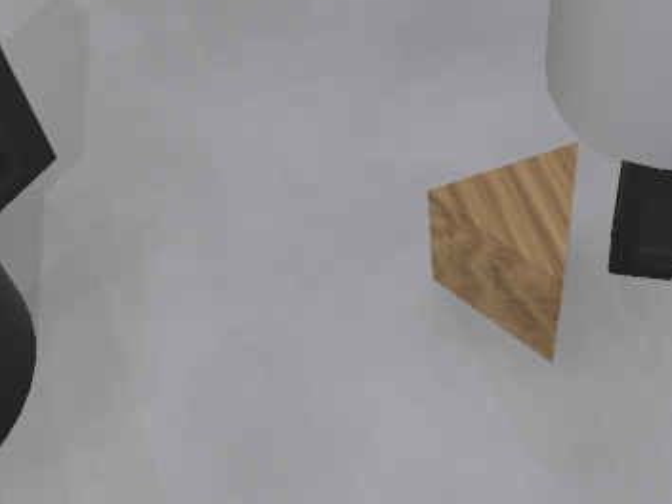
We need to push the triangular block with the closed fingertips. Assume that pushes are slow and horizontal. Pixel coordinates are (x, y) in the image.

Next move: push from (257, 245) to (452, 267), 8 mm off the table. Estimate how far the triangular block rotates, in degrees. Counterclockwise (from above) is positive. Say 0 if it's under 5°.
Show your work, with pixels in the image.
In the image, it goes mostly right.
The center of mass is at (519, 249). Projected to the push's height, it's at (518, 274).
The push's line passes through the center of mass.
Pushing right, through the center of mass, slides it with almost no turn.
Answer: 0
